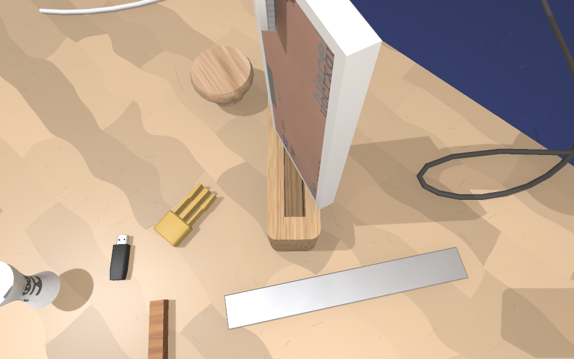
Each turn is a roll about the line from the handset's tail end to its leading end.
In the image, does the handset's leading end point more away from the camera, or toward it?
away
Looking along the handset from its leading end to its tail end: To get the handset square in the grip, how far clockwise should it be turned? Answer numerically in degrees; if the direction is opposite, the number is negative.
-28
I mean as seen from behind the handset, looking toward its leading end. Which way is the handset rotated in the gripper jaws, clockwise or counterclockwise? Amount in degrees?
28° counterclockwise
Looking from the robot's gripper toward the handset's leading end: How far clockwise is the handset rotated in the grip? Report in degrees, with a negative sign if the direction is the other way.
-28
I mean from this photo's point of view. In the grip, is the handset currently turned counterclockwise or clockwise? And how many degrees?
28° counterclockwise
